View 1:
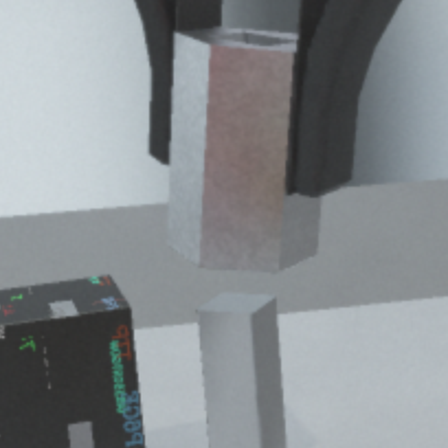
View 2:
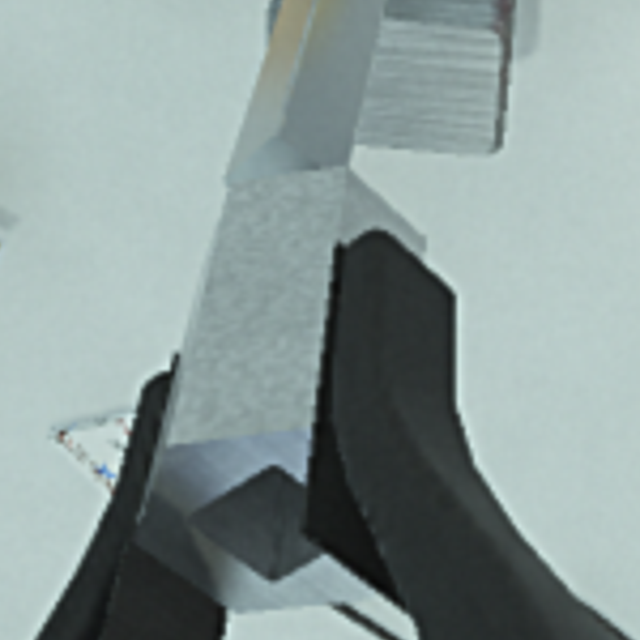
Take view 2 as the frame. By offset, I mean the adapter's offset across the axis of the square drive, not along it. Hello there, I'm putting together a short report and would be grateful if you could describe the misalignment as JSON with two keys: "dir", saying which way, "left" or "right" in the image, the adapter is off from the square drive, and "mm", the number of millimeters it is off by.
{"dir": "right", "mm": 6}
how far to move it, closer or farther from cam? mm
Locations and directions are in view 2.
farther, 2 mm
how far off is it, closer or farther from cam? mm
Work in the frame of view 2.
closer, 2 mm
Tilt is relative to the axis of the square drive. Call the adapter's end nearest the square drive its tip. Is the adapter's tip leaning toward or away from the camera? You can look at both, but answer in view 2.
It's leaning away from the camera.
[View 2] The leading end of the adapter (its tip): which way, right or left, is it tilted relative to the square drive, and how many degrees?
Left, 3°
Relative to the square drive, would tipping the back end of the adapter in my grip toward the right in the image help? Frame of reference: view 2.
No
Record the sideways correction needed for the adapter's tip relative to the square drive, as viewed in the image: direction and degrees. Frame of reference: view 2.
Right, 3°
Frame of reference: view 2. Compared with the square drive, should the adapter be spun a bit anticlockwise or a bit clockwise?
anticlockwise
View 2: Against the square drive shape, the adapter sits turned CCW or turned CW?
CW
